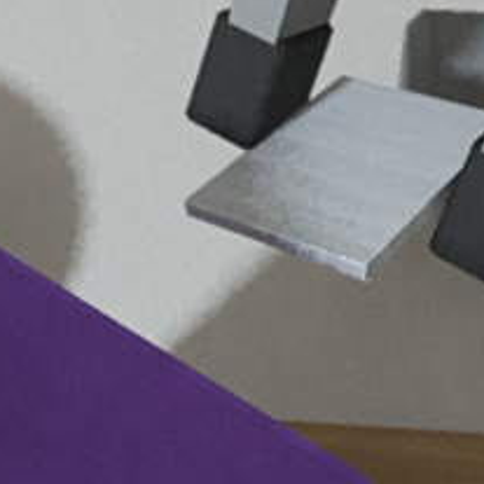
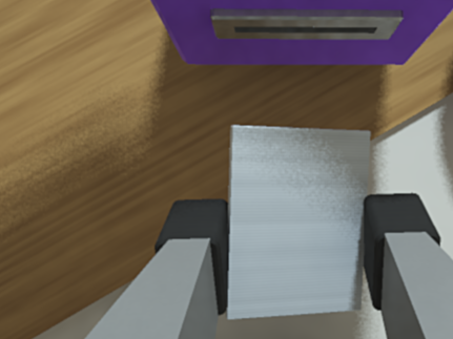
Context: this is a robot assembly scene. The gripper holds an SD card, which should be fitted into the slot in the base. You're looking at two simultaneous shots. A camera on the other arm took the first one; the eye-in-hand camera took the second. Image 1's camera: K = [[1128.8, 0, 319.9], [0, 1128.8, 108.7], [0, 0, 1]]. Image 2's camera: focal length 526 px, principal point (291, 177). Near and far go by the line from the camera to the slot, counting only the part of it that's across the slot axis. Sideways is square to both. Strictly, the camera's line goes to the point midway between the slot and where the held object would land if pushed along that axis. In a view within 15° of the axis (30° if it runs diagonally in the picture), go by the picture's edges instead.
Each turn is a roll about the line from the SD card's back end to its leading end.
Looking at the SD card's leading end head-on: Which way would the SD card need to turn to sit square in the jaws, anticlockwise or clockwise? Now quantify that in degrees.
Clockwise, 17°
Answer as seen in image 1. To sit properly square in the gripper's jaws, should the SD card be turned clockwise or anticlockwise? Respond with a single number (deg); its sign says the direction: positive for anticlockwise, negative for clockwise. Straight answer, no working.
-17
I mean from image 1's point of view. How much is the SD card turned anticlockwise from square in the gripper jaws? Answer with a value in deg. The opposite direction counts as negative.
+17
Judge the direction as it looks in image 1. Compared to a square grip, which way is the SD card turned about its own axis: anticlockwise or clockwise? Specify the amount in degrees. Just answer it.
Anticlockwise, 17°
